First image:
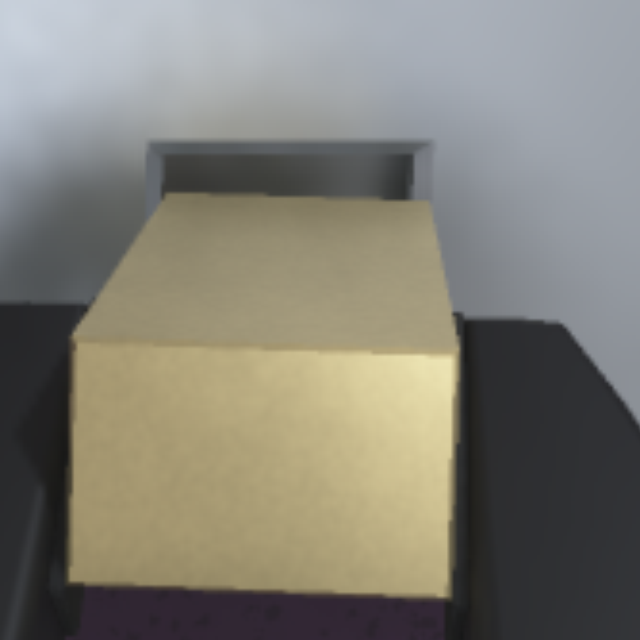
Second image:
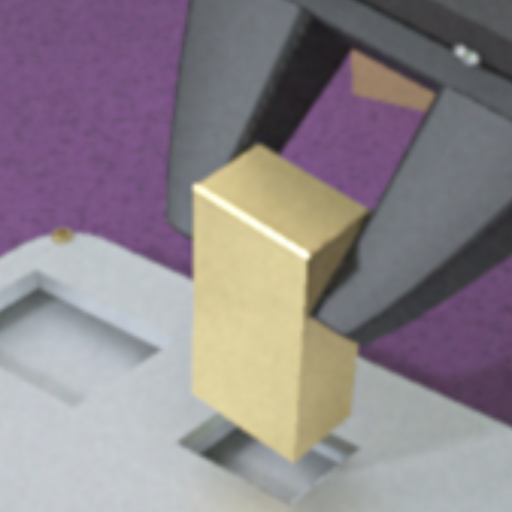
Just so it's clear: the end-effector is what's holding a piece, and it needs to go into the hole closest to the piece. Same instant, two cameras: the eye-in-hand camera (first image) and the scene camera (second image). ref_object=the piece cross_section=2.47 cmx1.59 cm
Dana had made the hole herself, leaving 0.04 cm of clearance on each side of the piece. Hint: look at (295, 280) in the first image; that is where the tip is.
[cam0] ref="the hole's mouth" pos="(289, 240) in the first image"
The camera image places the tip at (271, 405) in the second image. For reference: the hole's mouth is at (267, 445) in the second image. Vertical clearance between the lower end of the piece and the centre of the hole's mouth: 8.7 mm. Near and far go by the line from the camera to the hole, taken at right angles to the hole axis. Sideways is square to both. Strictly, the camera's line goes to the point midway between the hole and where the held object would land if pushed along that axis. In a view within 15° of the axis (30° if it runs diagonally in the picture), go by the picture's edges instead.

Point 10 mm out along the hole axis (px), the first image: (303, 269)
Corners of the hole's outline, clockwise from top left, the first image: (163, 157), (417, 157), (411, 320), (159, 325)
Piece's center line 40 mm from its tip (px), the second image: (279, 242)
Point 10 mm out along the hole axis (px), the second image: (263, 402)
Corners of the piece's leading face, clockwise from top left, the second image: (192, 394), (251, 350), (350, 416), (293, 464)
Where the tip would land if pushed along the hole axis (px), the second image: (274, 442)
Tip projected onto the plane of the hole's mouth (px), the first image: (284, 254)

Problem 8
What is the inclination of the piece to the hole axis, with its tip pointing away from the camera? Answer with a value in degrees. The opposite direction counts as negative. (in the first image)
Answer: 7

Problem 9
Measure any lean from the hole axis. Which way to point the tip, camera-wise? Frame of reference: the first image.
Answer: Toward the camera.

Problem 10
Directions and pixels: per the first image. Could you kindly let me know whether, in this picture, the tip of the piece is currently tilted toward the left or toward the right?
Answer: The tip is tilted toward the right.

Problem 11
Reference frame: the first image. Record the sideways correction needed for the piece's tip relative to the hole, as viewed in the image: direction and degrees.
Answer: Left, 8°
